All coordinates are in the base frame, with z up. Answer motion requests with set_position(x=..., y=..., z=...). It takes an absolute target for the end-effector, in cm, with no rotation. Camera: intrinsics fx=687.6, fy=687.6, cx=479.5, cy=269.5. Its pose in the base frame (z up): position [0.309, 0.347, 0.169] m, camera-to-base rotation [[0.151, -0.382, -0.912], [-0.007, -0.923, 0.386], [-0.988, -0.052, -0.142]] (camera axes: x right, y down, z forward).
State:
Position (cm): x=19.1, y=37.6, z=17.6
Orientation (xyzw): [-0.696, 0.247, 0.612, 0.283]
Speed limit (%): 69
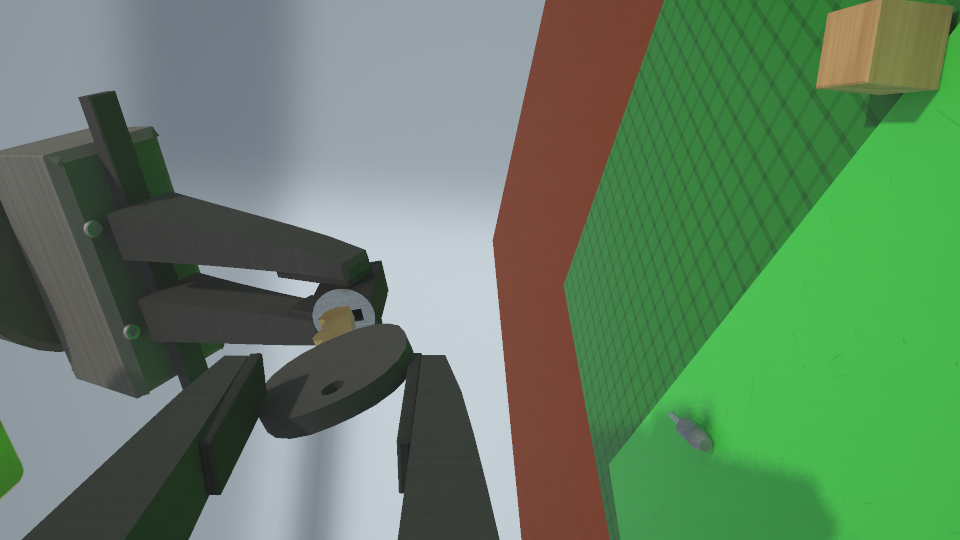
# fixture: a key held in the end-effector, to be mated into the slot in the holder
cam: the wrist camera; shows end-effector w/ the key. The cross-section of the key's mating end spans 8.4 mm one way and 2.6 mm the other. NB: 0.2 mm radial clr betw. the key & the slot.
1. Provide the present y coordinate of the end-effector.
37.6
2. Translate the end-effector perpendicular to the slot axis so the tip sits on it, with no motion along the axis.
set_position(x=18.8, y=37.3, z=17.5)
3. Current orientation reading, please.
[-0.696, 0.247, 0.612, 0.283]
